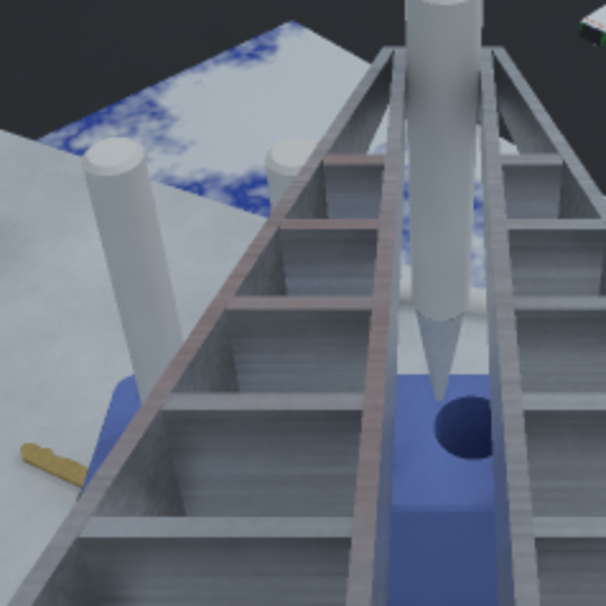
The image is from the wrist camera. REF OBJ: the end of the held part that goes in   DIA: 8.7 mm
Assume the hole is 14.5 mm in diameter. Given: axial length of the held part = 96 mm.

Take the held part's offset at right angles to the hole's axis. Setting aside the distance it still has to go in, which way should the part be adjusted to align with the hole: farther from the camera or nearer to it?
Farther

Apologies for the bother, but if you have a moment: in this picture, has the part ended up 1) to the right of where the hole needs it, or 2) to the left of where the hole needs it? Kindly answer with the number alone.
2

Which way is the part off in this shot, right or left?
It's off to the left.

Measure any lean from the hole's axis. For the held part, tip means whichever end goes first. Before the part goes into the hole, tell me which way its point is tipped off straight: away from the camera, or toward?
Away

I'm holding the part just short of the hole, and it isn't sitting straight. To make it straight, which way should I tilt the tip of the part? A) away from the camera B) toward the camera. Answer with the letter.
B
